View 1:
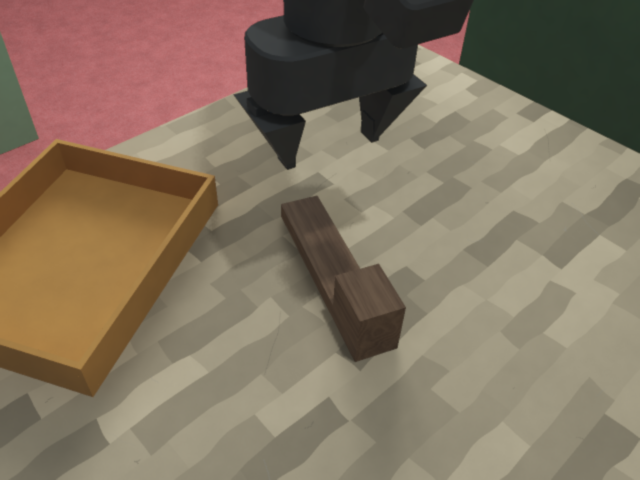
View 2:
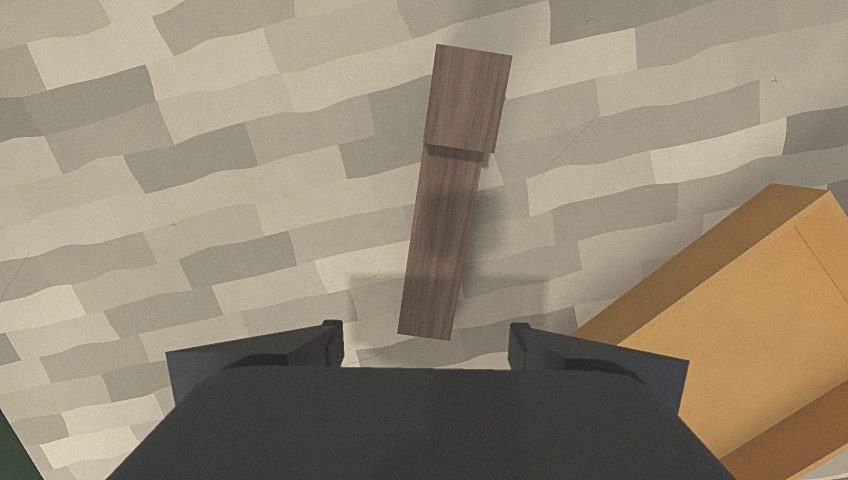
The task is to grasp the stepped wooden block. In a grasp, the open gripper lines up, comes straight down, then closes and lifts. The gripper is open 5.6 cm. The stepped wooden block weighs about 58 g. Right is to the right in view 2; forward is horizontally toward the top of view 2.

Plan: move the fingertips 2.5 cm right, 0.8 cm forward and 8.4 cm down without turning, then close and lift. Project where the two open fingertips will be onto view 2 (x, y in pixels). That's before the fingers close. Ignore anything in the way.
[421, 248] and [523, 249]

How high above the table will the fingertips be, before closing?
0.8 cm

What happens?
A finger hits the stepped wooden block on the way in.

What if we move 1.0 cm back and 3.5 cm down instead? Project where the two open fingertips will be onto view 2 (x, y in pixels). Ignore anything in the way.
[362, 318] and [490, 320]

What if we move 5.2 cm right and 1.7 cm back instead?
[493, 384] and [653, 387]

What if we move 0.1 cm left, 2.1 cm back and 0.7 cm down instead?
[349, 379] and [499, 381]

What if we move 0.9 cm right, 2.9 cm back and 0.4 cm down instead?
[374, 404] and [525, 407]

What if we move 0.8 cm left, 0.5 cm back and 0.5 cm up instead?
[316, 359] and [485, 362]

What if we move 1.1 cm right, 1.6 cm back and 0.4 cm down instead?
[378, 371] and [533, 374]
